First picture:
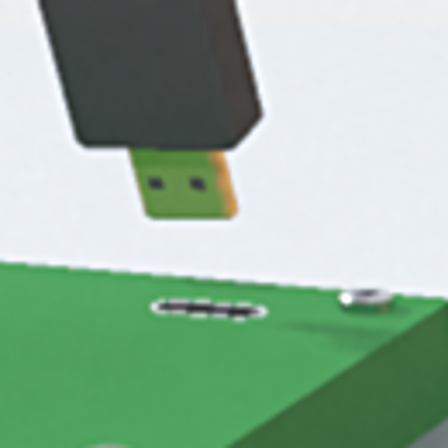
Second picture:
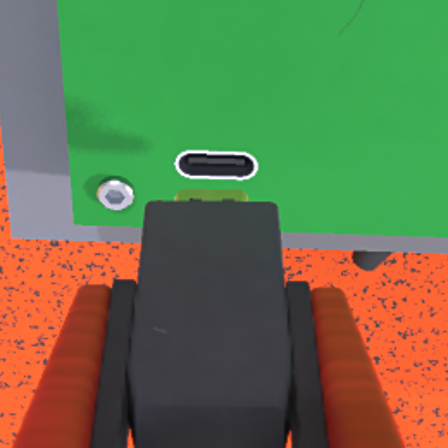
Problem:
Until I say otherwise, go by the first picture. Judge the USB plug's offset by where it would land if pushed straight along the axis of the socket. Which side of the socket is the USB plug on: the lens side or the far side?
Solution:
the lens side

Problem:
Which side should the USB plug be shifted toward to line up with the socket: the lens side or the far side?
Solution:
the far side

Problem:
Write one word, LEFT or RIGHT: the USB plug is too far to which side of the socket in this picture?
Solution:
LEFT

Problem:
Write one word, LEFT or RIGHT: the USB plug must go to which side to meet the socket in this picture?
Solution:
RIGHT

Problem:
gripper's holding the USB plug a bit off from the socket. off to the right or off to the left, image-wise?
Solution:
to the left

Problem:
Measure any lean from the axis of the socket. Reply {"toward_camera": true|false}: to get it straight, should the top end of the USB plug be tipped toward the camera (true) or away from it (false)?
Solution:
{"toward_camera": false}

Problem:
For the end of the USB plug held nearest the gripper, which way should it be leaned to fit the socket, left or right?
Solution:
right

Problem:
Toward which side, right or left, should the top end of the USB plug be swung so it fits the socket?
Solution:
right

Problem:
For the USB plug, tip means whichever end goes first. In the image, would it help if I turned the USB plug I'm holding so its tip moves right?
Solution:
No
